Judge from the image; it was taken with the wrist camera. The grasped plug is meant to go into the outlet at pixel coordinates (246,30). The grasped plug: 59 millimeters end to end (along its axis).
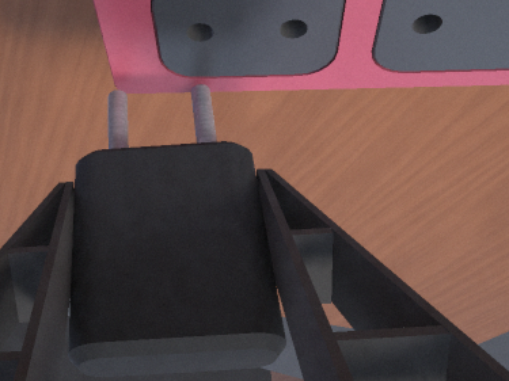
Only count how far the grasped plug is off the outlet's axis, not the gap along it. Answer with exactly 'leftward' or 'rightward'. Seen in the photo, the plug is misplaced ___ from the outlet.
leftward
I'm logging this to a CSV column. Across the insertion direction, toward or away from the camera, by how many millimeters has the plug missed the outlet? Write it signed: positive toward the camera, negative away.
-19.3
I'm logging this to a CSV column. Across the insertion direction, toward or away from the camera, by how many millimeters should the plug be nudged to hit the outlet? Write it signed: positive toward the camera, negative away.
19.3
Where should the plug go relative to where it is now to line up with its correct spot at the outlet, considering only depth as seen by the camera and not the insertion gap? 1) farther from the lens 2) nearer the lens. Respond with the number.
2
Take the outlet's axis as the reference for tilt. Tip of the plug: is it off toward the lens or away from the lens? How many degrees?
Away from the lens, 1.7°
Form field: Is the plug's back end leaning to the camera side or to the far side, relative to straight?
The back end leans 1.7° to the camera side.
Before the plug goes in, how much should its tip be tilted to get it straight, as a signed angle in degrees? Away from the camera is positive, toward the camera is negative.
-1.7°
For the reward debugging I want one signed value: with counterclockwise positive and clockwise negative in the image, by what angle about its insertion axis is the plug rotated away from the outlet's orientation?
-3.6°
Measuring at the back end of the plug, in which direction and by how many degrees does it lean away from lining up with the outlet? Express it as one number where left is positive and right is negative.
-6.1°
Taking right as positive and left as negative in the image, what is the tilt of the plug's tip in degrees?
-6.1°
